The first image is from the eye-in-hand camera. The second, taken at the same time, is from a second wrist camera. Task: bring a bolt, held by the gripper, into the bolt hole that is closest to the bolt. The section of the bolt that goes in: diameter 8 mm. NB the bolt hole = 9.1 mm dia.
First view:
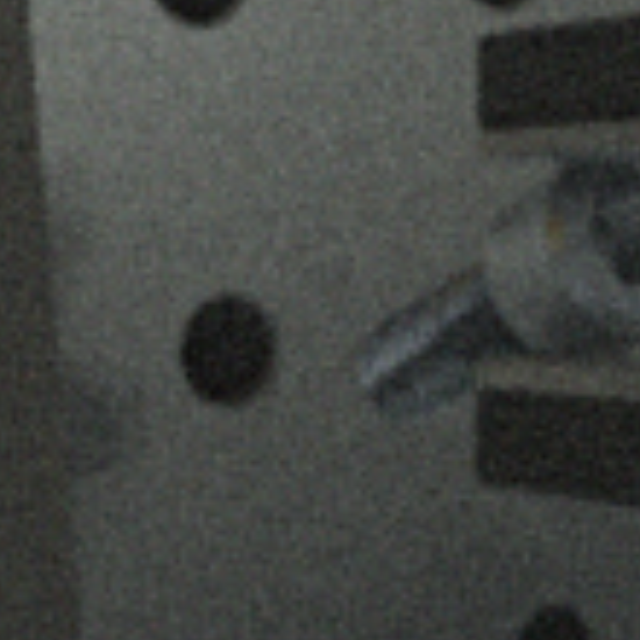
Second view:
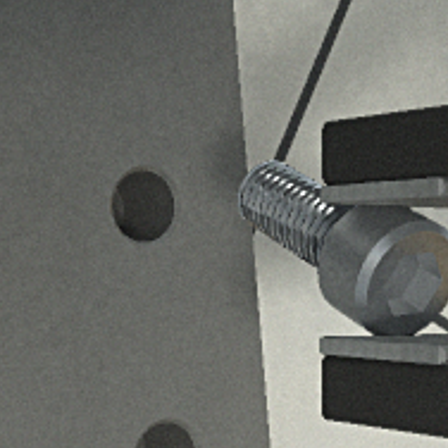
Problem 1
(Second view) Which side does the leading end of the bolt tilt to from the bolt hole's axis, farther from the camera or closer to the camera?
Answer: Farther
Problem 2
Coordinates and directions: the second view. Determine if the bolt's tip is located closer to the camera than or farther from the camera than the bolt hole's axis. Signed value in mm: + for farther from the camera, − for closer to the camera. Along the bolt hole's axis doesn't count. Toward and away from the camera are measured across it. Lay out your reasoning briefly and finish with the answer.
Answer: The second view: leading end at [265, 192], bolt hole at [146, 206]
The first view: leading end at [397, 375], bolt hole at [231, 351]
Let g be the gap along the axis, d the offset away from the second view's camera, and s the offset downward in the second view
s ≈ -0.6 mm
In the second view it looks 13.3 mm out along the axis: 0.51 g + 0.86 d = 13.3
In the first view it looks 12.2 mm out along the axis: 0.52 g - 0.84 d - 0.15 s = 12.2
Solving: g = 24.7 mm, d = 0.8 mm
Answer: 0.8
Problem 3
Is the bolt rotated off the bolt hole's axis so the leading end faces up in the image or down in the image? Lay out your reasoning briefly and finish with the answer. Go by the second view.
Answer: Leading end at [265, 192]
20 mm back along its center line: [371, 258]
If it were straight, that would be at [383, 184]
The difference has a component of 73.4 px down in the image
At about 10.1 px/mm, that's 73.4 / 10.1 = 7.3 mm
Its back end leans asin(7.3 / 20) = 21° that way, so its leading end points up in the image
Answer: Up
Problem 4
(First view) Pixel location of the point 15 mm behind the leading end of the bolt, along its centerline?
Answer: [519, 303]
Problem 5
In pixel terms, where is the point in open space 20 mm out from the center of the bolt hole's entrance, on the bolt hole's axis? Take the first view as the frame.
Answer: [368, 362]
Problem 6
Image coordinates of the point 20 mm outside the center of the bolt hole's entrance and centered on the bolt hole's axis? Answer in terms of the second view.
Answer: [235, 200]
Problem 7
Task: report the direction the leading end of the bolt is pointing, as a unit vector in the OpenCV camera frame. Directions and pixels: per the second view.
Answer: [-0.48, -0.34, 0.81]
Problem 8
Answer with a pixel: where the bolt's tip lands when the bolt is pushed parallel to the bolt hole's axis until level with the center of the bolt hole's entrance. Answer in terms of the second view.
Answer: [151, 201]
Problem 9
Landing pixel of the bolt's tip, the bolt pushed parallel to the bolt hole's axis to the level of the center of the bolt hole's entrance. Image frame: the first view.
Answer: [223, 359]
